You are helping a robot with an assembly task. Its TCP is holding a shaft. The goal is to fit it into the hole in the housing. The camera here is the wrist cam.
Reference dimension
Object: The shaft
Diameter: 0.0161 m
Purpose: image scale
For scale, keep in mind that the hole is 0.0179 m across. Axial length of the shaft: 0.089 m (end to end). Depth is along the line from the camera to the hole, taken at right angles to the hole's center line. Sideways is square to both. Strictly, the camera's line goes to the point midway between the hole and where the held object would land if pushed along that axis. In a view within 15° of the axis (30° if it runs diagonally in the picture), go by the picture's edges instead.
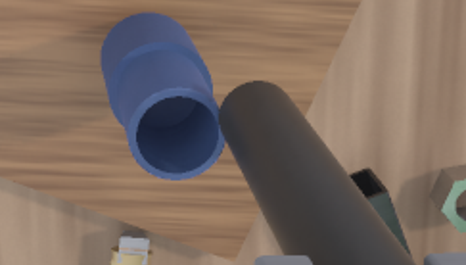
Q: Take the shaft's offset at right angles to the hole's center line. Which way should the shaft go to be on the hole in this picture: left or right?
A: left
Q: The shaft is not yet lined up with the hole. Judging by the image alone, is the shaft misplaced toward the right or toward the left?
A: Toward the right
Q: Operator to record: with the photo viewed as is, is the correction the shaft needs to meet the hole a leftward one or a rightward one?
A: Leftward
